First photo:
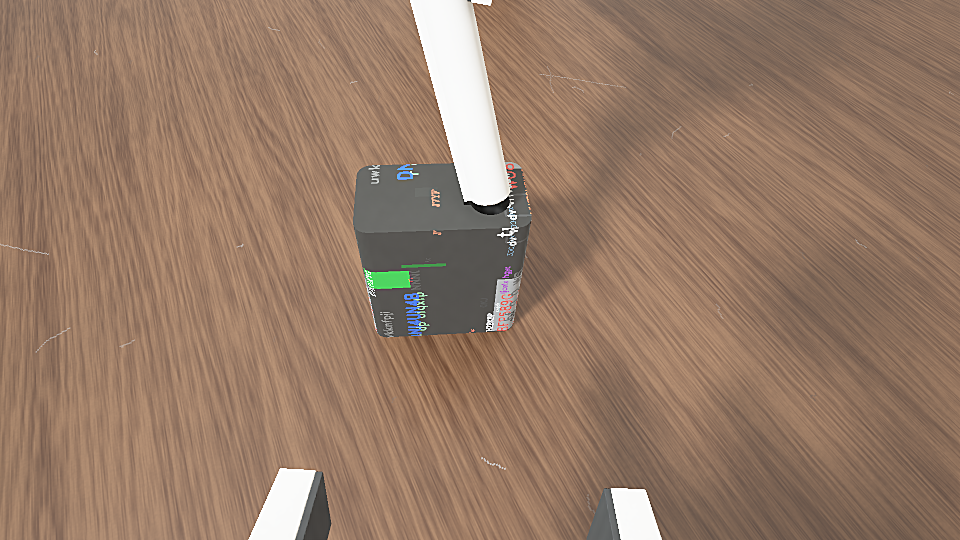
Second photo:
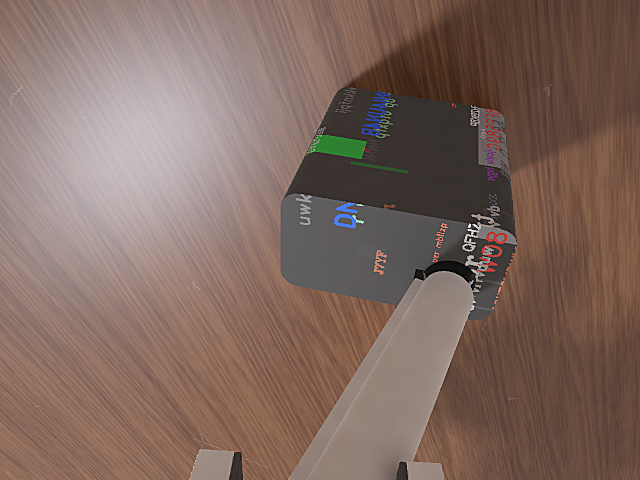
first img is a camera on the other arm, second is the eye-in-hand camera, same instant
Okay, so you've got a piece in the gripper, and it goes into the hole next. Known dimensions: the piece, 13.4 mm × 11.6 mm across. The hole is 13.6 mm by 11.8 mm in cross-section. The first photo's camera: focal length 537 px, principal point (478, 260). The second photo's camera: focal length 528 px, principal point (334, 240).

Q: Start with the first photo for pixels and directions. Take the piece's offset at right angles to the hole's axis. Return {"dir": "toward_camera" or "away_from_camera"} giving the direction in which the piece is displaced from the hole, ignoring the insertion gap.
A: {"dir": "toward_camera"}
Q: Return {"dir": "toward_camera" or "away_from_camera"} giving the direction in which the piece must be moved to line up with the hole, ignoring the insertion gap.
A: {"dir": "away_from_camera"}
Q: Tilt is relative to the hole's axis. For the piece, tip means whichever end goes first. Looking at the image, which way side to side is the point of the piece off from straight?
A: Right
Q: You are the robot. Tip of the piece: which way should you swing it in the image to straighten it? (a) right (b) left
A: b
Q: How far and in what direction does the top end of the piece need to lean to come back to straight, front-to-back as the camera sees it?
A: 11° toward the camera
